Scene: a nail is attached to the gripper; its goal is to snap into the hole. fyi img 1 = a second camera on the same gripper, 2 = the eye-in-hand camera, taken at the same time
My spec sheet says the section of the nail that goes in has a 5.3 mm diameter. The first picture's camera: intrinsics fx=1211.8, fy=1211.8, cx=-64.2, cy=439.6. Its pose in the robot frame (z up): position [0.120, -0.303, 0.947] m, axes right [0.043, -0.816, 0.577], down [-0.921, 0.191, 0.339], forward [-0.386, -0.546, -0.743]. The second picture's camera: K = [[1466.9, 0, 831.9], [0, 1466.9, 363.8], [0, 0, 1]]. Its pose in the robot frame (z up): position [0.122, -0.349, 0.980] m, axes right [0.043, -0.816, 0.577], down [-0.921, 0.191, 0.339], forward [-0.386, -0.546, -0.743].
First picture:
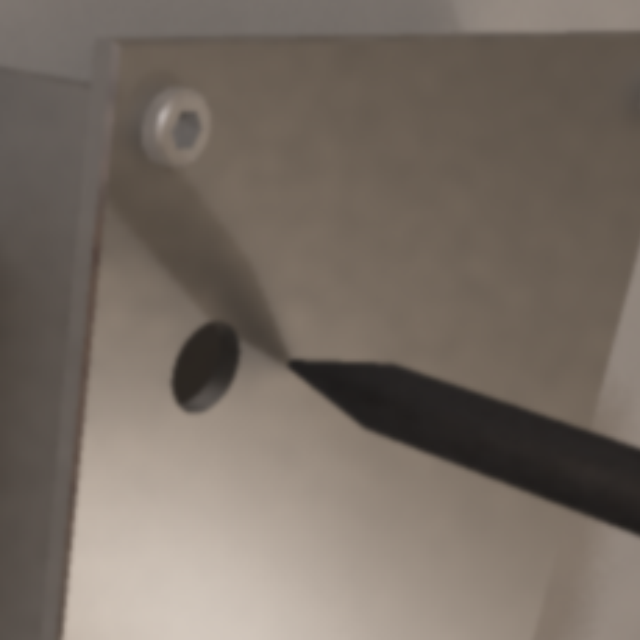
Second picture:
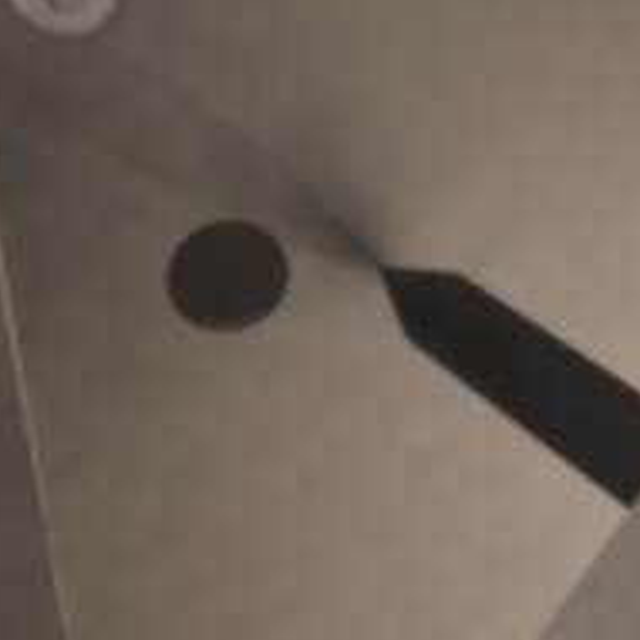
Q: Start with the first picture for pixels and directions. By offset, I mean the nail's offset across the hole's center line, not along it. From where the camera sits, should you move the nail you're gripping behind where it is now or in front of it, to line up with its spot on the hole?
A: In front
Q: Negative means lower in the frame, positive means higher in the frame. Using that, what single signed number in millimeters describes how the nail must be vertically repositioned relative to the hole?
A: -2.6 mm
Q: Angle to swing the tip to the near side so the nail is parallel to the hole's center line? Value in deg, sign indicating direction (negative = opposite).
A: -5.3
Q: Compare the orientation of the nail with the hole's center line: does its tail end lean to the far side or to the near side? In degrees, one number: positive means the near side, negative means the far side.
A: -5.3
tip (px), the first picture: (290,363)
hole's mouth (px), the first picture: (206,367)
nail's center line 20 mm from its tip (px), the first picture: (537,454)
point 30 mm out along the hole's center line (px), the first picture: (602,525)
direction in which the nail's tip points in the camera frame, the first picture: [-0.64, -0.35, 0.68]
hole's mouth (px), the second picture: (229,276)
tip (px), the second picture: (384,272)
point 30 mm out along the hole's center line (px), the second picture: (404,467)
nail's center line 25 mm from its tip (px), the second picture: (586,415)
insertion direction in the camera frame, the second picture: [-0.58, -0.34, 0.74]
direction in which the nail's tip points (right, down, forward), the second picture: [-0.64, -0.35, 0.68]
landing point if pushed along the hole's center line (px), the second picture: (383,271)
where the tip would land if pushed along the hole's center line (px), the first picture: (288,363)
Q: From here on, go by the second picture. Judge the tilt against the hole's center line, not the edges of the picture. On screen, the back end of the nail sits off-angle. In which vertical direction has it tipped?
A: Down
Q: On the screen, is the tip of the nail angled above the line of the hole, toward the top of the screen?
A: Yes
